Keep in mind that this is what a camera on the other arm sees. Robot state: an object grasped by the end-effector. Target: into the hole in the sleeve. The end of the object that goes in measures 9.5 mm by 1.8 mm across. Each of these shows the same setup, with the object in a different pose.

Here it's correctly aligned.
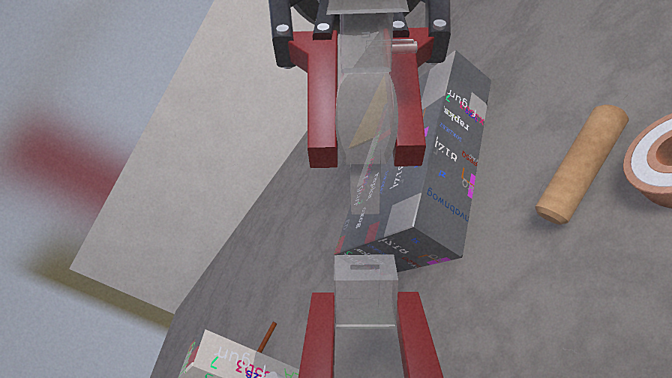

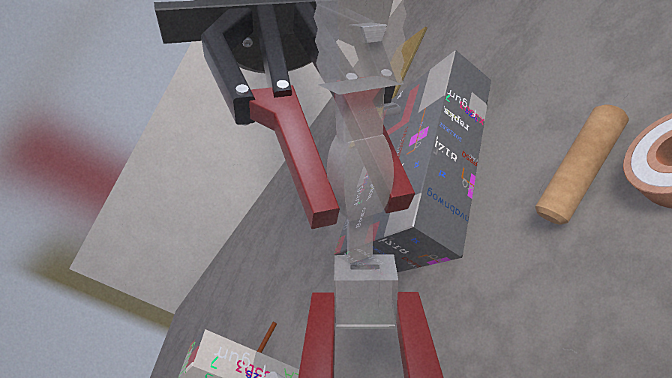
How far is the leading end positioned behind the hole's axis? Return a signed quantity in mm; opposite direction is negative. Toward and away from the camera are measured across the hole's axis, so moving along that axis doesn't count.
0.7

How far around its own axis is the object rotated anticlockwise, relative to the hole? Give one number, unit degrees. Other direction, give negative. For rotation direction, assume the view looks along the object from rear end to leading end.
28

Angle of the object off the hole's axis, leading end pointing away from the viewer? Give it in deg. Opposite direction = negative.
0

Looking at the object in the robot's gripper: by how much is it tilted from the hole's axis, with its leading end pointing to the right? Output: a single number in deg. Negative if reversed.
0
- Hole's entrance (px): (365, 267)
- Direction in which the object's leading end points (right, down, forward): [0.03, 0.89, 0.46]

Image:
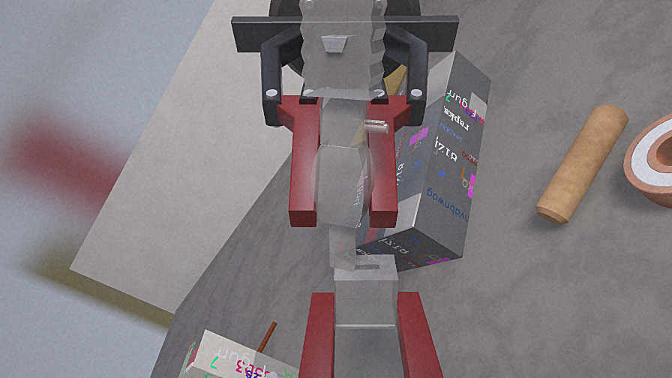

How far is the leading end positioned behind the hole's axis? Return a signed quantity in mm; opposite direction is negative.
-0.9

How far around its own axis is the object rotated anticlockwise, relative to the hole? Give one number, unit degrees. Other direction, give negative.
-20

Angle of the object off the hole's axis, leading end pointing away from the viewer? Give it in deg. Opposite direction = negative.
-4

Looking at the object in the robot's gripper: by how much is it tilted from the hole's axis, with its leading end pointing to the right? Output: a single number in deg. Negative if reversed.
-1
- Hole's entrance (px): (365, 267)
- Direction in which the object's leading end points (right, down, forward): [0.01, 0.91, 0.41]

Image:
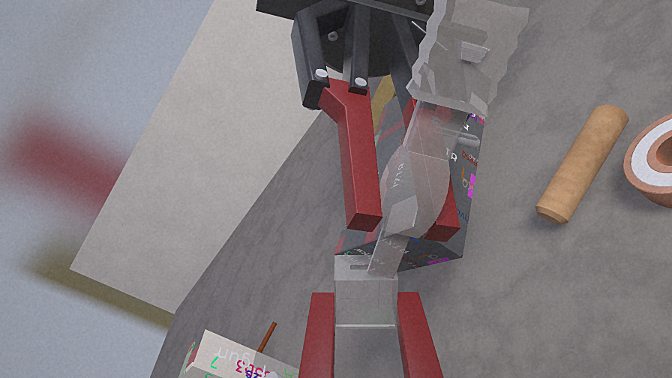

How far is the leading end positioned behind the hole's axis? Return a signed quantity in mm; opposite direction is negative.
-5.7

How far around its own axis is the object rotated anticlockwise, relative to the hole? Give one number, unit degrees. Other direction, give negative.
1

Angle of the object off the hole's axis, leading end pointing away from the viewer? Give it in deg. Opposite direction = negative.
-3

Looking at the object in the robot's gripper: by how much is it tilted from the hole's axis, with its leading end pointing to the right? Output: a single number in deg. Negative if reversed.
-16
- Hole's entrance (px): (365, 267)
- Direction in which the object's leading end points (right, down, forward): [-0.24, 0.87, 0.43]

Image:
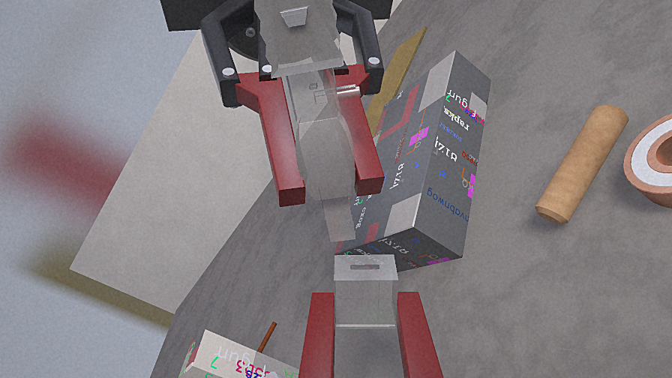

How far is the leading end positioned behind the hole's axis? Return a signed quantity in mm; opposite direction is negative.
5.5

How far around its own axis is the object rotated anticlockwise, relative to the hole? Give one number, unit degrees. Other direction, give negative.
0

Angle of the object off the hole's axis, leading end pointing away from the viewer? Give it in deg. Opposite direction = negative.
0

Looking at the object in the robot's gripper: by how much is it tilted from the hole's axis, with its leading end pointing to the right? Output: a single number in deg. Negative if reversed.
8
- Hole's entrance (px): (365, 267)
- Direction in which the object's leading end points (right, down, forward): [0.17, 0.87, 0.46]

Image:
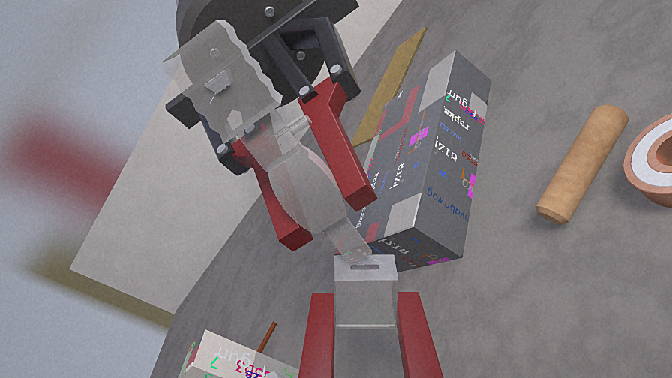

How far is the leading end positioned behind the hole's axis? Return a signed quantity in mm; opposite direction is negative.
1.7

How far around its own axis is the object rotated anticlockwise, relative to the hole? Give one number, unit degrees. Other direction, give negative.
7

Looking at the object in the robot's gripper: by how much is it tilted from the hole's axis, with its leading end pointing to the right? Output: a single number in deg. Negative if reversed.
32
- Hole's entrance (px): (365, 267)
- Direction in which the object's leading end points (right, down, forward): [0.55, 0.75, 0.37]

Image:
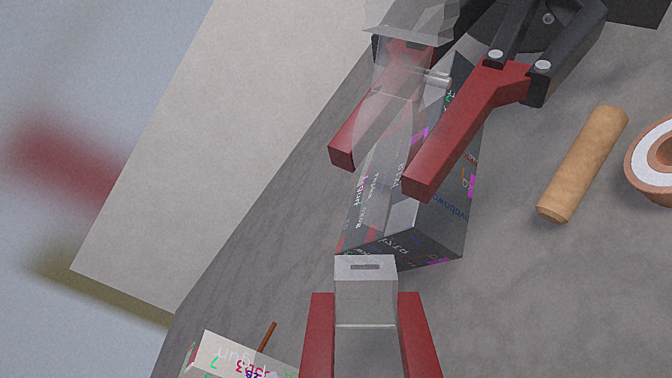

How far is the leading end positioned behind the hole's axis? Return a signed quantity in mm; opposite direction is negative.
-0.1

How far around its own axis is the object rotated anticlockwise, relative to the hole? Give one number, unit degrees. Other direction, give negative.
-29

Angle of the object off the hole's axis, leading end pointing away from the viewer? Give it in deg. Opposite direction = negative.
4

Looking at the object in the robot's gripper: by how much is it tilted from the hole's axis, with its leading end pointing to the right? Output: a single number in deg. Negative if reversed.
-8
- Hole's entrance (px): (365, 267)
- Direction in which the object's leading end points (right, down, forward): [-0.10, 0.84, 0.53]

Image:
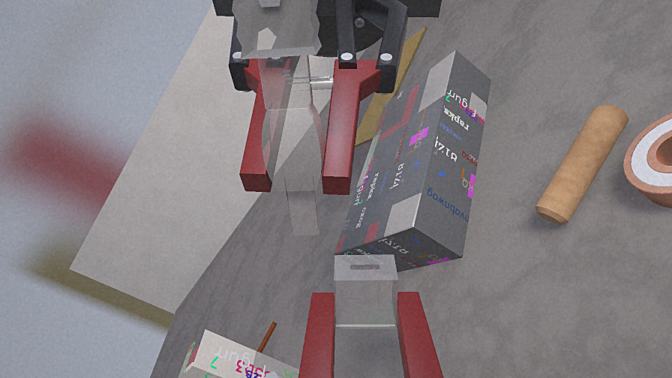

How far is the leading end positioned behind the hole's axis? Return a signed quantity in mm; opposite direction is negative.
3.6

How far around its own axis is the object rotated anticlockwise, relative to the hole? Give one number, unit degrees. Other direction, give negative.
-3

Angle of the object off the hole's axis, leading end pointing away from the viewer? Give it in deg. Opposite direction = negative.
1

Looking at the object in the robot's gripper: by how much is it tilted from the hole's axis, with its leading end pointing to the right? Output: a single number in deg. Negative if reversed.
2
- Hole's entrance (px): (365, 267)
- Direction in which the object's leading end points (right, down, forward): [0.07, 0.88, 0.47]
